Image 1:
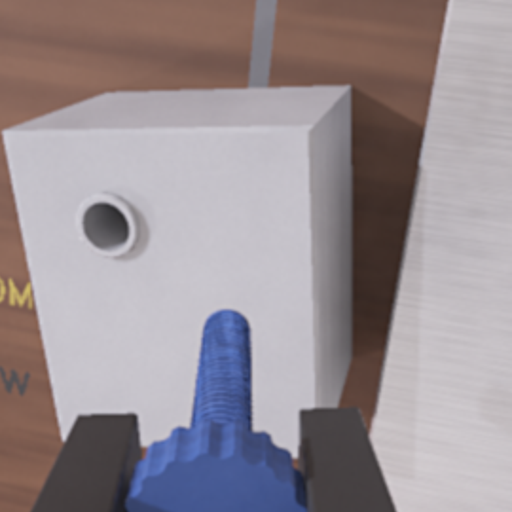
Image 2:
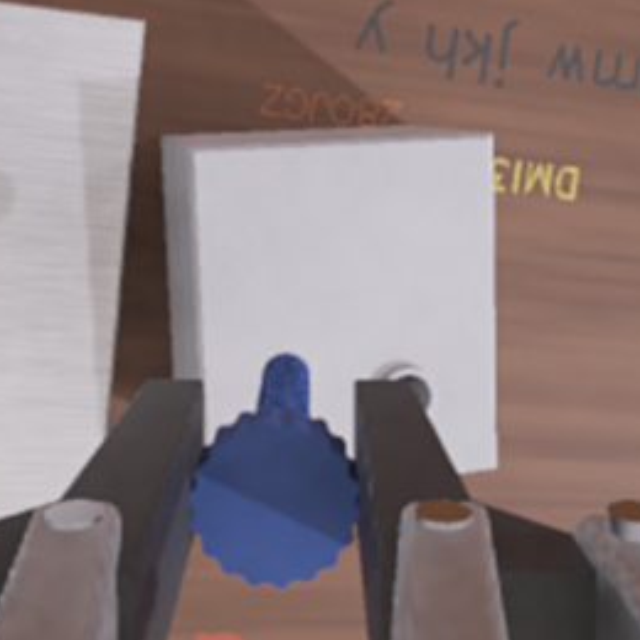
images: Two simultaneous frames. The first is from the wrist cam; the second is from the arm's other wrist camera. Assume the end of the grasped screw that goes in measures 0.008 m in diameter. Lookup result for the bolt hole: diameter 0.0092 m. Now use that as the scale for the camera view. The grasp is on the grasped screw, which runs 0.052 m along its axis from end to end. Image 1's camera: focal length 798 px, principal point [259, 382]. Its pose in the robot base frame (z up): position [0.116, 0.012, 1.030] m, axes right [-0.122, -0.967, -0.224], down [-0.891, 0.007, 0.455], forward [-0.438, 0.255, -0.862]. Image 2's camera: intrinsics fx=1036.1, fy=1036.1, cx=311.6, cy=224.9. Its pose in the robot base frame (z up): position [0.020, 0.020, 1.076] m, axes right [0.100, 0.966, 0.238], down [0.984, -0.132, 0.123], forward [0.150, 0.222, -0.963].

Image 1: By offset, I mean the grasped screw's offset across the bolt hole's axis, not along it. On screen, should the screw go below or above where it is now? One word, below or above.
above
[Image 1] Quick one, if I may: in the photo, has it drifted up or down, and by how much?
Down, 10.1 mm
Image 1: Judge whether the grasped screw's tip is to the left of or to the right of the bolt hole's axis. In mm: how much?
right, 26.8 mm
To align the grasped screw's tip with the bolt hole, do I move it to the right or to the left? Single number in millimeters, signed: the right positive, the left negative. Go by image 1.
-26.8
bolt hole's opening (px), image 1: [105, 227]
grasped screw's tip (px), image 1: [226, 330]
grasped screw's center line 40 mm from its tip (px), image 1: [219, 467]
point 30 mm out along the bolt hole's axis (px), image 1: [26, 285]
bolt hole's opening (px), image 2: [408, 398]
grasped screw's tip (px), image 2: [286, 375]
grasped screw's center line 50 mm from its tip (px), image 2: [275, 499]
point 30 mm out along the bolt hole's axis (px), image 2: [471, 453]
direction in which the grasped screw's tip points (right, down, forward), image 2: [0.00, -0.14, 0.99]
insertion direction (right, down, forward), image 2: [-0.24, -0.12, 0.96]
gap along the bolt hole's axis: 17.0 mm
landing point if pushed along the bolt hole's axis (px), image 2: [265, 350]
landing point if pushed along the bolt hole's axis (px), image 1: [251, 292]
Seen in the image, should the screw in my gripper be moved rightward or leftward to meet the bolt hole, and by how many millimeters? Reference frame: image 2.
Rightward, 26.6 mm
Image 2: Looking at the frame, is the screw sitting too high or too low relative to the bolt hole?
Too high
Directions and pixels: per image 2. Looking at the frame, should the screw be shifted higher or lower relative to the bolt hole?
Lower
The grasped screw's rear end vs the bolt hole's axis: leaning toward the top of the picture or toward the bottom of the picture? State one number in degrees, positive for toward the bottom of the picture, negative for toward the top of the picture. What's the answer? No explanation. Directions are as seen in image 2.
1
